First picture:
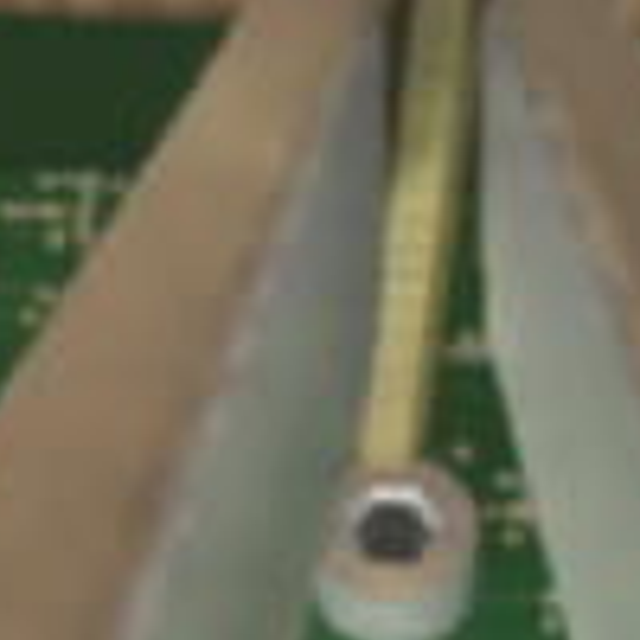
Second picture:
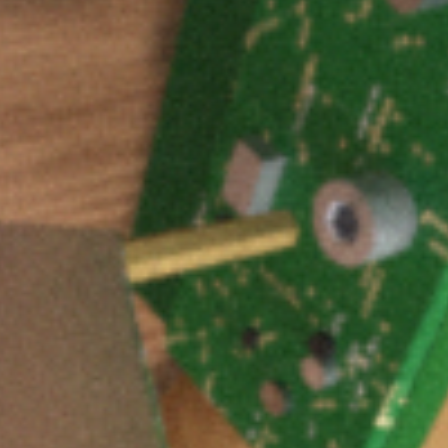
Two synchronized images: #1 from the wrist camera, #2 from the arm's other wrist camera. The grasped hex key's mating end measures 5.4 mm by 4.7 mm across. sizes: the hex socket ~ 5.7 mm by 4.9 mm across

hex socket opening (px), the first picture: (392, 527)
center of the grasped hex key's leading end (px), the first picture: (383, 438)
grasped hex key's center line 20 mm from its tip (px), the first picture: (403, 278)
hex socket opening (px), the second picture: (342, 223)
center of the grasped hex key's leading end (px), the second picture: (286, 227)
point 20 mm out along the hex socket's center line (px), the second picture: (226, 258)
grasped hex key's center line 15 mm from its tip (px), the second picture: (199, 245)
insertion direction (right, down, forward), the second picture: [0.87, -0.24, 0.44]
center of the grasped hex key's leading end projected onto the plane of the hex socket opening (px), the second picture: (327, 215)
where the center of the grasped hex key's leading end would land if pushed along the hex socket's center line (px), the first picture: (385, 490)
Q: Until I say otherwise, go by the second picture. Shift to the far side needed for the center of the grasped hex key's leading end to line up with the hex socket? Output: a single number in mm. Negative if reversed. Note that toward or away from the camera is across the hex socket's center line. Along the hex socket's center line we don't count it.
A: -2.4
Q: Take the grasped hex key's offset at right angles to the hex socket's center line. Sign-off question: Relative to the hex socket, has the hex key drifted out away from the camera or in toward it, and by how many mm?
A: Out away from the camera, 2.4 mm
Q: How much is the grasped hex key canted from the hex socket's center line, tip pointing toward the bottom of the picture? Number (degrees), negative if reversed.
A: 3.0
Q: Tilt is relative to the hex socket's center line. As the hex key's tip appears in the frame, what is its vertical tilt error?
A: Tip tilted down
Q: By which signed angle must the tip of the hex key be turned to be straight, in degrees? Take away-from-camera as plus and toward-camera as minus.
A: -3.3°
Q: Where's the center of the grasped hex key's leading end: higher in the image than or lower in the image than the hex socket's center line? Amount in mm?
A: 1.7 mm higher
